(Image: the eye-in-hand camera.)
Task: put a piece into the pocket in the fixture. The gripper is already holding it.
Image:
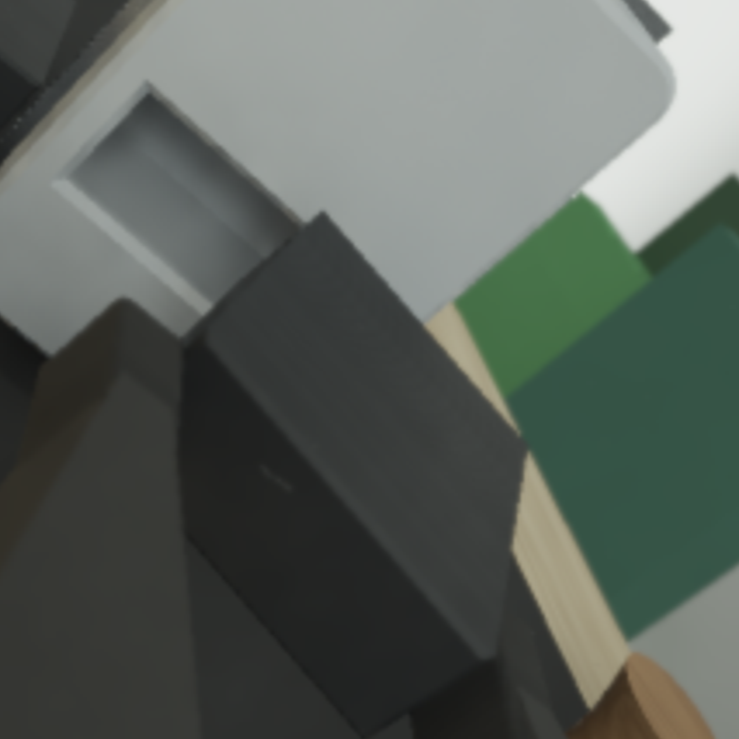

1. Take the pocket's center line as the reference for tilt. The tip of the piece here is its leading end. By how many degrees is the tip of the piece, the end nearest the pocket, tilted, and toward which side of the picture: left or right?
11° to the right
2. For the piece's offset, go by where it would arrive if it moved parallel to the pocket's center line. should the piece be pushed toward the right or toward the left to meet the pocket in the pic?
toward the left
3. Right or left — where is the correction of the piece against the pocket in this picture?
Left
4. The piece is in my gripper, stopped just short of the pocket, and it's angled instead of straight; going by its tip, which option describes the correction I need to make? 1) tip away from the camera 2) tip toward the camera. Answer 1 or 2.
2
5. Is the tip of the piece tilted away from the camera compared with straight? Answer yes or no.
yes
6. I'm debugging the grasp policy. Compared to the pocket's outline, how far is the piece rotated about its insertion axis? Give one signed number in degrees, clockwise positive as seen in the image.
2°
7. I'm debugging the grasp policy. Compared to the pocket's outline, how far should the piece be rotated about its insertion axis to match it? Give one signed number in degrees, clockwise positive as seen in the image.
-2°
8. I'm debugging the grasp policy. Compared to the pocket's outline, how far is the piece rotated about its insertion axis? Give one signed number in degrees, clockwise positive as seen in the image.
2°
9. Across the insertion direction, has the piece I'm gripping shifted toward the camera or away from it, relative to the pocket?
It has shifted away from the camera.
